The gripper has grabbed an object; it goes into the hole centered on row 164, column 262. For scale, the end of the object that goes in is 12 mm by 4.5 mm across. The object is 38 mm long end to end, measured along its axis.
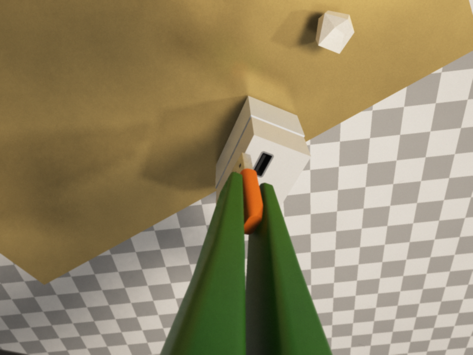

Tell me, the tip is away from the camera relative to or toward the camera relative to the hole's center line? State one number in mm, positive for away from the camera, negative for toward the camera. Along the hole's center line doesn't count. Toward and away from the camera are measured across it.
-5
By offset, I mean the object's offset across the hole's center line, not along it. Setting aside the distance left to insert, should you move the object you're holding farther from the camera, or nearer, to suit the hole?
Farther
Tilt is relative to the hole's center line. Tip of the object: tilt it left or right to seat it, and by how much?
Right by 2.9°
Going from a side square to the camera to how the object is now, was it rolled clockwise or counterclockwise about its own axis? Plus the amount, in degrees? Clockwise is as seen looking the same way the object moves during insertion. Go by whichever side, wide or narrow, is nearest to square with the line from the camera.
Clockwise, 31.1 deg
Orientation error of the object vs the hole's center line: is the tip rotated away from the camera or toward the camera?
Toward
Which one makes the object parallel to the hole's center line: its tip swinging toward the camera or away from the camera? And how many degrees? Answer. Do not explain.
Away, 10.3 deg
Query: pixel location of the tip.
x=240, y=162
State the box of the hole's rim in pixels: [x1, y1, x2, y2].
[251, 152, 272, 176]
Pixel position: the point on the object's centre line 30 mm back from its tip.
x=248, y=210
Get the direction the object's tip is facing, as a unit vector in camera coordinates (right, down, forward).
[-0.10, -0.68, 0.72]
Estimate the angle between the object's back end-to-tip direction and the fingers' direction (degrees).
7.6 deg
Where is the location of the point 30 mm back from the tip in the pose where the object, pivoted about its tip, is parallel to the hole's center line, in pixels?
x=243, y=201
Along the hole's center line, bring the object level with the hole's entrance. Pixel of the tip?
x=240, y=158
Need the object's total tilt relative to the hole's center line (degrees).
10.7 deg
